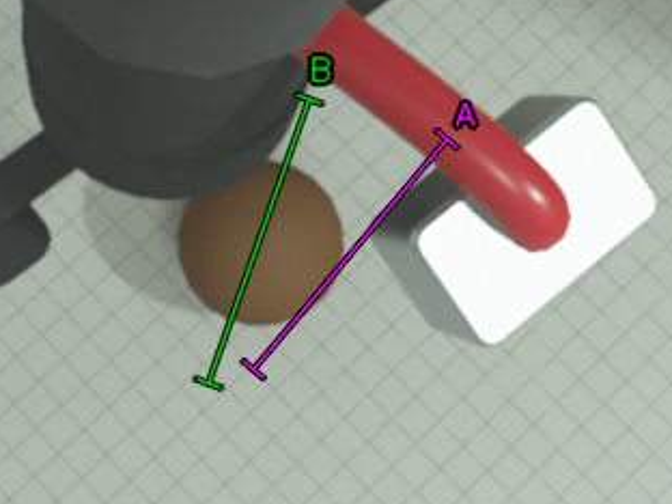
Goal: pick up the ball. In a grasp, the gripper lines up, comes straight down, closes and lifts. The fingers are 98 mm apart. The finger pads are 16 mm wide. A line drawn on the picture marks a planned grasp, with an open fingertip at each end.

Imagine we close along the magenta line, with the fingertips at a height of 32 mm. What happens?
A finger catches its edge, and pushes it aside.
